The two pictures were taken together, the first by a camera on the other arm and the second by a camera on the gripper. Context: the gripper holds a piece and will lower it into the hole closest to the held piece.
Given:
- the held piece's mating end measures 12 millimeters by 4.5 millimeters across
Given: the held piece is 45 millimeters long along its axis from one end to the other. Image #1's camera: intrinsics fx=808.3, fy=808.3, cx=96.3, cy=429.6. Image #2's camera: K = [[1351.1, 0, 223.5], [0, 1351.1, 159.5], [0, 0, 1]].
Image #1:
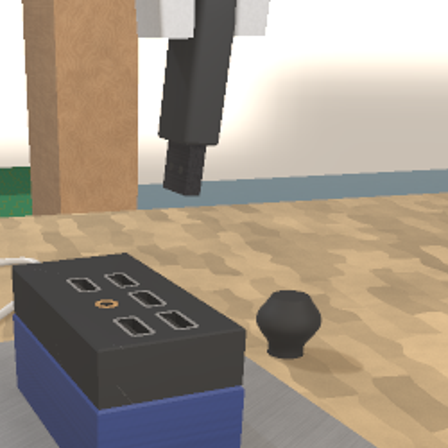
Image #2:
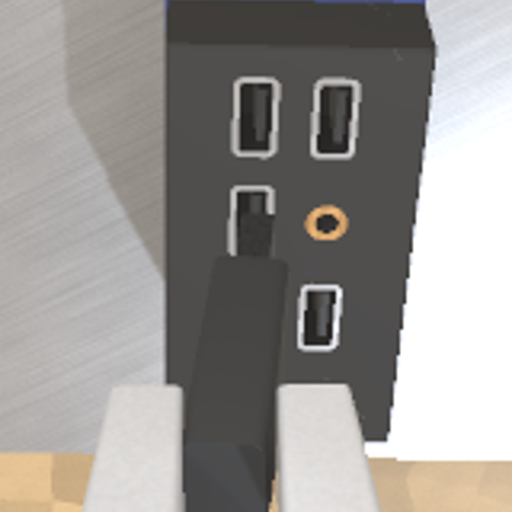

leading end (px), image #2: [258, 248]
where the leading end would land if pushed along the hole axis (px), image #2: [253, 121]
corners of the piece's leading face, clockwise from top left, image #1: [162, 187], [177, 188], [200, 196], [184, 196]
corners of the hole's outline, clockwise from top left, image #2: [240, 82], [273, 83], [270, 152], [238, 151]
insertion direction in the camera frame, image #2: [0.00, -0.54, 0.84]
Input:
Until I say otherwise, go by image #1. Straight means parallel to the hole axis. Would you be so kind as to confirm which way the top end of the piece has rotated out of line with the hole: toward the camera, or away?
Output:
Away
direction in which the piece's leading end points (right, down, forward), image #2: [0.10, -0.54, 0.84]
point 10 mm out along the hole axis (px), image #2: [257, 152]
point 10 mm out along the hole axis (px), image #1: [177, 283]
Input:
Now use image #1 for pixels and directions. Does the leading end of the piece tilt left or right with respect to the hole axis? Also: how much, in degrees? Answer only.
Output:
left, 5 degrees
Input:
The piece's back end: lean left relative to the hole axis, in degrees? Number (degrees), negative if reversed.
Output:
-5
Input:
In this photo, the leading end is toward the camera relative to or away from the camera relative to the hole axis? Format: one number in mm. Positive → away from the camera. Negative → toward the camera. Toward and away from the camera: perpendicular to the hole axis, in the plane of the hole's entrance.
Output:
0.7
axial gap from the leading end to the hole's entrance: 33.5 mm
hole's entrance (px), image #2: [255, 118]
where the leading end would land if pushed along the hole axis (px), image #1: [176, 319]
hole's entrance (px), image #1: [176, 320]
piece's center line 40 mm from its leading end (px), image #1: [203, 13]
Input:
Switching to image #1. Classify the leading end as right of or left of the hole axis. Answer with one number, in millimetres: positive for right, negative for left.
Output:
0.1
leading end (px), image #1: [180, 192]
